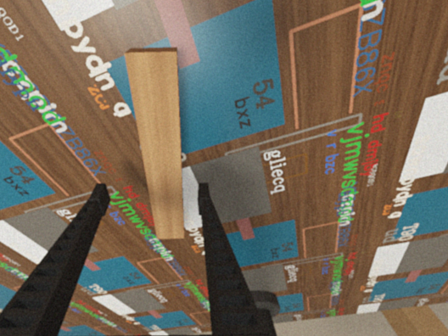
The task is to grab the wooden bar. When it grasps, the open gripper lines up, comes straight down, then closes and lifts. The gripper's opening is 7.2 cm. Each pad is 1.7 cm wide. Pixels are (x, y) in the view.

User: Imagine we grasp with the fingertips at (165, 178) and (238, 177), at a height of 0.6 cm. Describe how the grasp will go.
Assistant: A finger hits the wooden bar on the way in.
